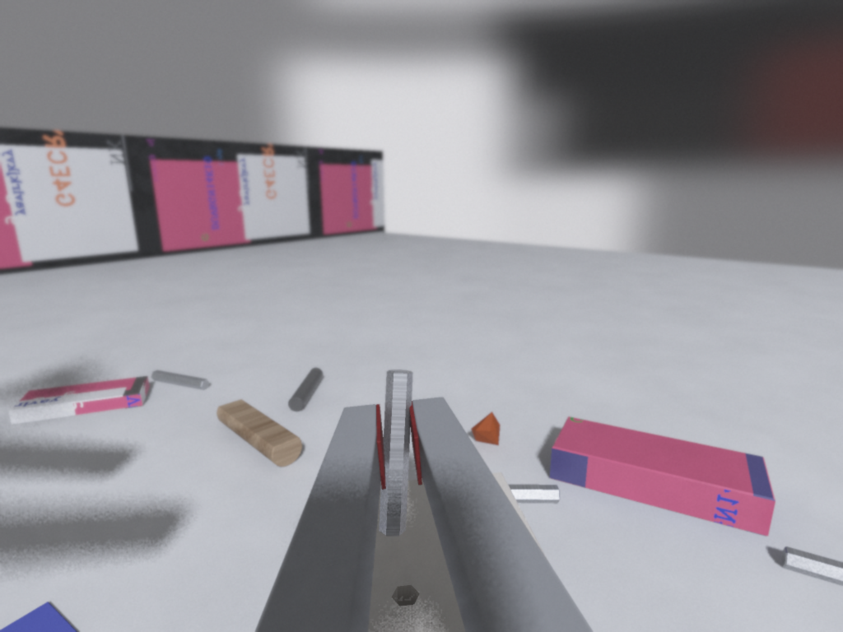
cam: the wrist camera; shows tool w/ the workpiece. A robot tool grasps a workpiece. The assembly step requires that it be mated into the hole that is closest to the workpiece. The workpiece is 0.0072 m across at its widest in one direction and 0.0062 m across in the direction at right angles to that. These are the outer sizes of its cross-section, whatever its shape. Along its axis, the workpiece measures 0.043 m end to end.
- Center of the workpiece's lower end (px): (392, 532)
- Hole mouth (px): (405, 595)
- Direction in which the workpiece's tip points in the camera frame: [-0.05, 1.00, -0.02]
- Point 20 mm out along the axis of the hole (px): (404, 533)
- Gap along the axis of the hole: 19 mm
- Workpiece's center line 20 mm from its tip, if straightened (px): (390, 465)
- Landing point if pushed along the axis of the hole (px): (393, 589)
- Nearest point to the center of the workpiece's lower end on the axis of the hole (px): (404, 536)
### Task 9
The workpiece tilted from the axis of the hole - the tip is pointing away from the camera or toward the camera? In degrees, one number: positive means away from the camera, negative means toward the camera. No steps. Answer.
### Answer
-16
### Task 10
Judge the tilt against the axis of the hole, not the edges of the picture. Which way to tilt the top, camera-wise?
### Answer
Toward the camera.
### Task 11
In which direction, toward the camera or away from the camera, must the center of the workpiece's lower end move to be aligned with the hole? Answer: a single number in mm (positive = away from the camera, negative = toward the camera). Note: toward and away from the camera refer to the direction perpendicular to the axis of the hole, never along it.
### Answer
-2
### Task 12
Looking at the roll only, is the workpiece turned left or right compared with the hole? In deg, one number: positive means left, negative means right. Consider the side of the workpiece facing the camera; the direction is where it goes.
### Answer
3
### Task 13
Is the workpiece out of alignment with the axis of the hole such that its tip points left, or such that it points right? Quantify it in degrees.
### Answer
4° left
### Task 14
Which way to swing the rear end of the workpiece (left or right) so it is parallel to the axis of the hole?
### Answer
Left
